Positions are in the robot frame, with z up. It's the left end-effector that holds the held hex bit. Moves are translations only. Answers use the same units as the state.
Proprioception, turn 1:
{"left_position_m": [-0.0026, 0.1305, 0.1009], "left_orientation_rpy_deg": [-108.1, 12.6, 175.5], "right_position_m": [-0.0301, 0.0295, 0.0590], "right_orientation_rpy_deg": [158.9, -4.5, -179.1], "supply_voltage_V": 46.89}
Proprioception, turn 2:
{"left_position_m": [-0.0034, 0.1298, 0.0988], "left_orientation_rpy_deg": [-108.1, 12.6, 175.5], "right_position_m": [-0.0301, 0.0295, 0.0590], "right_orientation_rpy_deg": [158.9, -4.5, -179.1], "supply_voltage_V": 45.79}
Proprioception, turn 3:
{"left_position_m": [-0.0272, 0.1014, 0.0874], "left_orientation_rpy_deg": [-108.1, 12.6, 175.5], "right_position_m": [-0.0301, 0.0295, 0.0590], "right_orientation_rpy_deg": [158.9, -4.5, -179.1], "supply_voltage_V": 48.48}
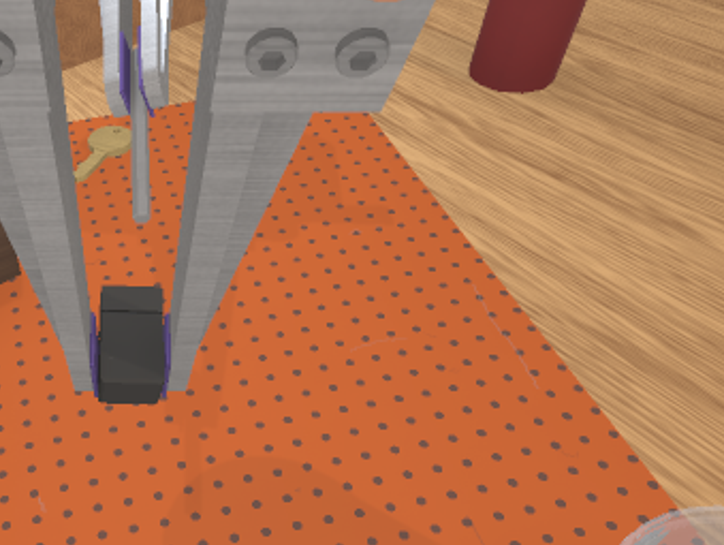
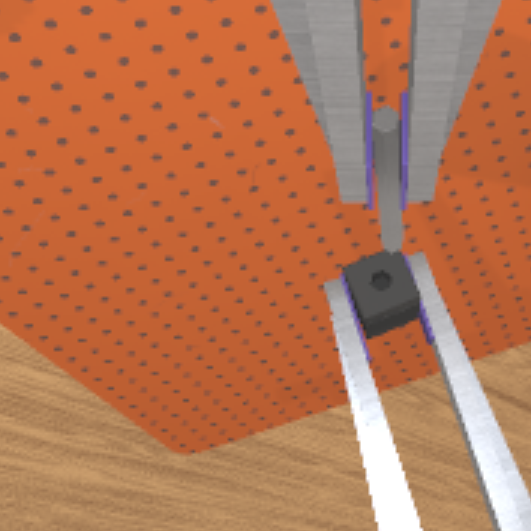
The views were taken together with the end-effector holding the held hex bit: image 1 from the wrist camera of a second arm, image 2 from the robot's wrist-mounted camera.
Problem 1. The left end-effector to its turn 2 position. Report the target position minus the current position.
[0.0238, 0.0284, 0.0114]

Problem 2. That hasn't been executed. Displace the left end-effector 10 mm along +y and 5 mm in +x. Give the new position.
[-0.0222, 0.1114, 0.0874]
